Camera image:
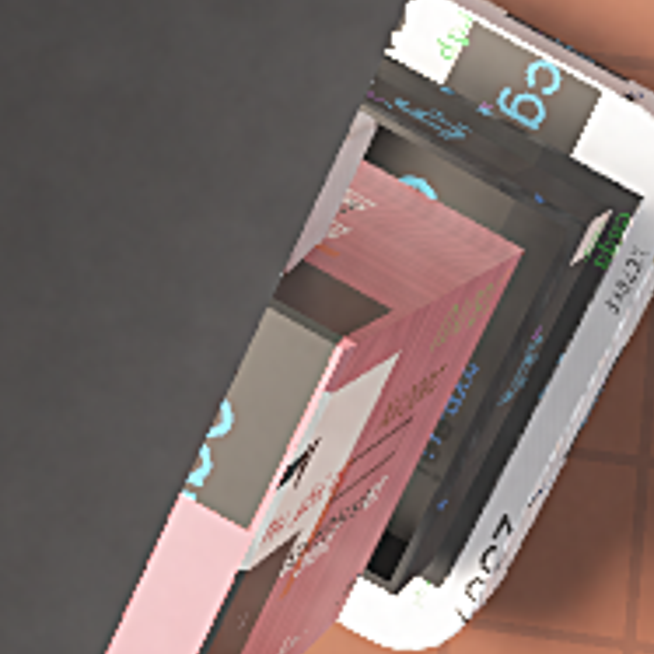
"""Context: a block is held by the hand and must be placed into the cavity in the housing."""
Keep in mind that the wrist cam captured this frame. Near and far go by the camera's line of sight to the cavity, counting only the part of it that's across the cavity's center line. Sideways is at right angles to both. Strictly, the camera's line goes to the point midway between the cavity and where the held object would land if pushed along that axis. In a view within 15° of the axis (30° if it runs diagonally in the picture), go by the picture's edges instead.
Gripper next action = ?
It's lined up and straight, so slide it straight in.
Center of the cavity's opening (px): [349, 340]
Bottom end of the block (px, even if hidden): [298, 364]
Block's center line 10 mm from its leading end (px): [251, 391]
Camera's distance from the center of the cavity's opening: 17.2 cm
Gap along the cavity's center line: 11.4 mm
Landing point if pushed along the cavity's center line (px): [346, 338]
